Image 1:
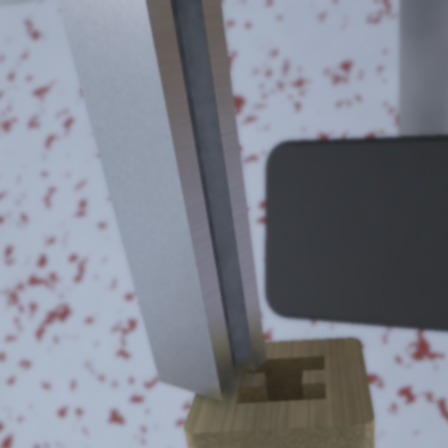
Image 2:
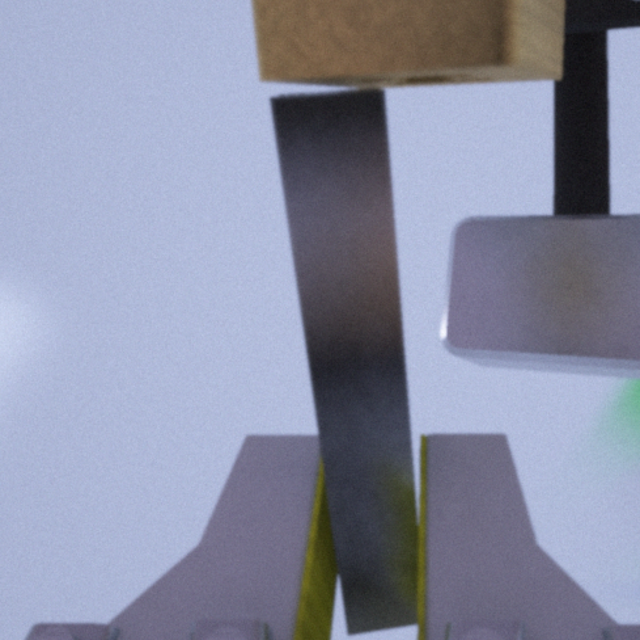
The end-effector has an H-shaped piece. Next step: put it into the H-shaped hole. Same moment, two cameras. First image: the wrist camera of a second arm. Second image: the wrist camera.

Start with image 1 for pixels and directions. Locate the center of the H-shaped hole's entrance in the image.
[283, 378]

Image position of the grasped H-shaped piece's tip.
[214, 370]

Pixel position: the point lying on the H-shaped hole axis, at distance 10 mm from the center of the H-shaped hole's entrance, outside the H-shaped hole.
[275, 301]

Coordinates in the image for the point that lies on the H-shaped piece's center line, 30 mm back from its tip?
[161, 99]

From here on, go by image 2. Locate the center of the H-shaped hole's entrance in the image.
[424, 80]

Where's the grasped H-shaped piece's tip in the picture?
[329, 92]

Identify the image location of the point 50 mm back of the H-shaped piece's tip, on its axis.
[377, 536]

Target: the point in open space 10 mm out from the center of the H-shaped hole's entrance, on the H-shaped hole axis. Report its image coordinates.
[427, 198]

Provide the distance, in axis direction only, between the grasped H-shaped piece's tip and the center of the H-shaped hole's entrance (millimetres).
0.6 mm

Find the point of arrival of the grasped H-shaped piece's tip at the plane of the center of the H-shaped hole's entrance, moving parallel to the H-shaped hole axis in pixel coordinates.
[328, 84]

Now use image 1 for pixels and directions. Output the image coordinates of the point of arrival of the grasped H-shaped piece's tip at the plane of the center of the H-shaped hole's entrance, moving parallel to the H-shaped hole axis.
[215, 375]

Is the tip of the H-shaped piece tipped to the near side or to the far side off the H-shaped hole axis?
far side

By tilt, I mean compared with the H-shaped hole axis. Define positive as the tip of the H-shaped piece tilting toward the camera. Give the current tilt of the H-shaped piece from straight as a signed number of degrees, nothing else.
-4

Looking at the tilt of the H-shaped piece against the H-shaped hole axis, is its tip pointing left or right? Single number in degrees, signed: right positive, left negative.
1

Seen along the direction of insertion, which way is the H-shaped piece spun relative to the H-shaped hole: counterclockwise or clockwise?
It's spun clockwise.

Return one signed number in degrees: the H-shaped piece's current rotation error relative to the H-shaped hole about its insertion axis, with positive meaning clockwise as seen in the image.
29

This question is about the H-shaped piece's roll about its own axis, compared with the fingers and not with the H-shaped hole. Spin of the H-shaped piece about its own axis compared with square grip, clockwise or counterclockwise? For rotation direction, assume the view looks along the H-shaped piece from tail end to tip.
clockwise

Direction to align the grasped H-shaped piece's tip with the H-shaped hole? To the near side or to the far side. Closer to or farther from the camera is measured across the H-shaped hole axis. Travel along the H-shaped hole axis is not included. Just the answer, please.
near side

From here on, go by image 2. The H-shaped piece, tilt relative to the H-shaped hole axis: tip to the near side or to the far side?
near side

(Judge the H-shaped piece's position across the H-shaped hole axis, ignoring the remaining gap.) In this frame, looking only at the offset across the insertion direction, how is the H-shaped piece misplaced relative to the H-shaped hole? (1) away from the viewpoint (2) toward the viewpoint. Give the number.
1

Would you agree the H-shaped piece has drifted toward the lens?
No

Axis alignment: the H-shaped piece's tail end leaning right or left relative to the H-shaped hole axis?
right

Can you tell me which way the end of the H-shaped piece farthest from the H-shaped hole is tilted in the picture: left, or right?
Right
